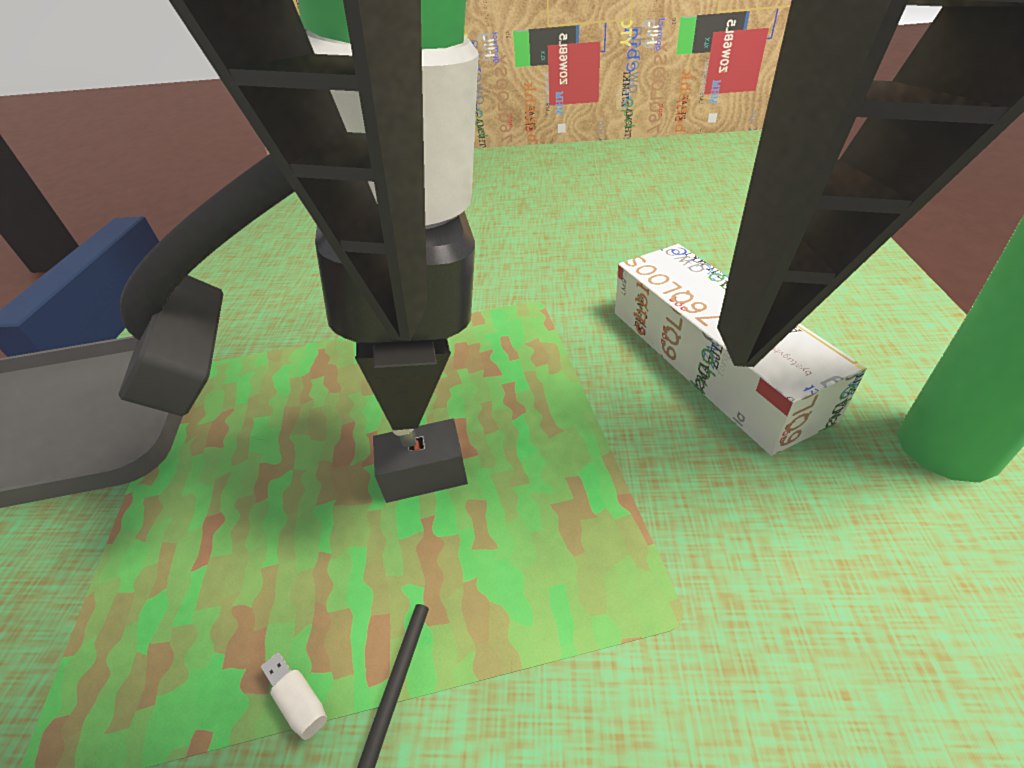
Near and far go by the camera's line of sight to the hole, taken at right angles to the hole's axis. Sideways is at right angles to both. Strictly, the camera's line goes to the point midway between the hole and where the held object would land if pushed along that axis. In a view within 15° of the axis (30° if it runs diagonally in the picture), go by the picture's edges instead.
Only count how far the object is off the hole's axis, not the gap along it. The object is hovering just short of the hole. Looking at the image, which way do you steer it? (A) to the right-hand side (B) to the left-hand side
A
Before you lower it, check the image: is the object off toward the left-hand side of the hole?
Yes
